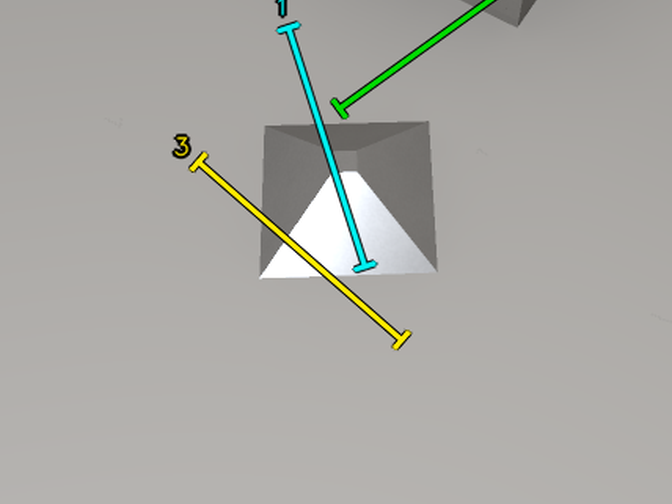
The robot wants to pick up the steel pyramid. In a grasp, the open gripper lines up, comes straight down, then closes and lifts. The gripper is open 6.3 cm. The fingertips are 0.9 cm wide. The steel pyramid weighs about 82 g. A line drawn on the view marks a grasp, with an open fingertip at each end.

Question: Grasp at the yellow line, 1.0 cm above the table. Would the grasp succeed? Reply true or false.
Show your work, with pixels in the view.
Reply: Open fingertips: (198, 162) and (401, 339)
Way in: clear.
Between the pads: nothing. They close 0.1 cm short of it.
Answer: false
